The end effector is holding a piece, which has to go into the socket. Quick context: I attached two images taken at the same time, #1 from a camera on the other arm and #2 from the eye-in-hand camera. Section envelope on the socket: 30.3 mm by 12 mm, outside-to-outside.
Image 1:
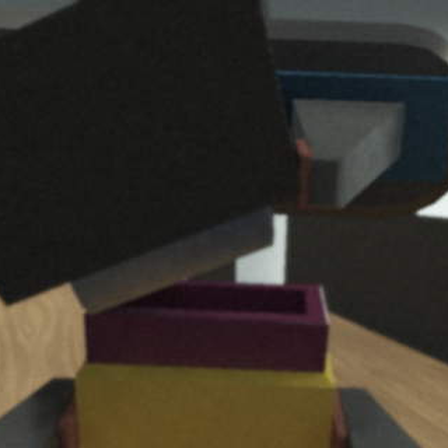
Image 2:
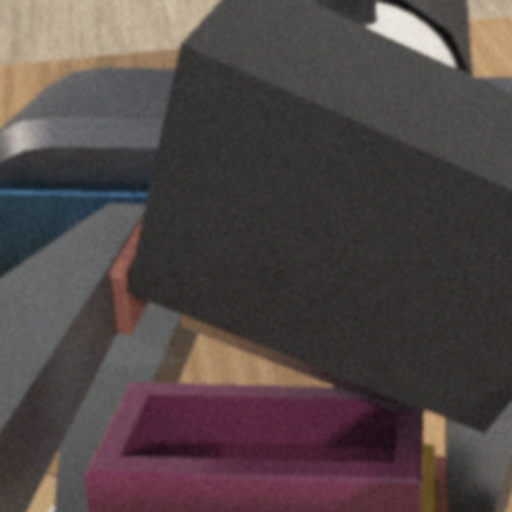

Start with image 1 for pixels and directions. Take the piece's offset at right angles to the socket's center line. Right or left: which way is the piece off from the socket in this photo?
It's off to the left.

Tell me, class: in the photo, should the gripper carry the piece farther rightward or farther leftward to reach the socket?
It should carry it farther rightward.

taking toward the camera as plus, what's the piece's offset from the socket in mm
+6 mm

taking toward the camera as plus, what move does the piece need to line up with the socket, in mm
-6 mm

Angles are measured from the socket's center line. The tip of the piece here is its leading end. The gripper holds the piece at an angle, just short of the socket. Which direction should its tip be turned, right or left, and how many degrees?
Left, 23 degrees

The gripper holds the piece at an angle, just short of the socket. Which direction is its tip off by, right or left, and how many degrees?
Right, 23 degrees
